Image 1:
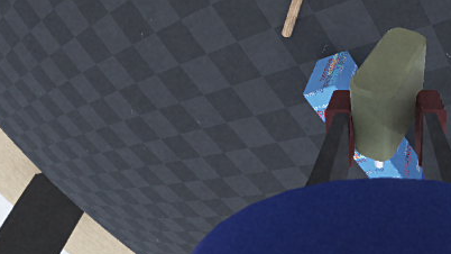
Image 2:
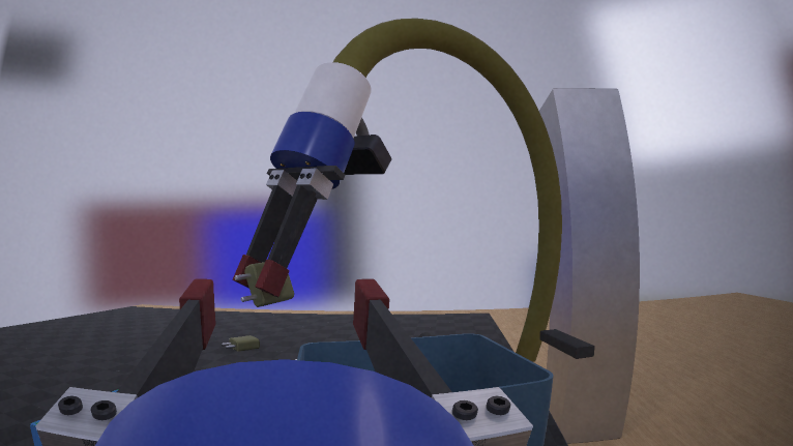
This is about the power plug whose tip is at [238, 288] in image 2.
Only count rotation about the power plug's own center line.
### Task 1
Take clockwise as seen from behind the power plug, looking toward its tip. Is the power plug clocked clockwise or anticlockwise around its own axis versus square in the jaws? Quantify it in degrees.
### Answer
clockwise, 25.4°
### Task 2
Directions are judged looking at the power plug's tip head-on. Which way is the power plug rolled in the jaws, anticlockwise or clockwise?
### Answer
anticlockwise
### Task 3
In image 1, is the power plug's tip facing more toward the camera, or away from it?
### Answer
away
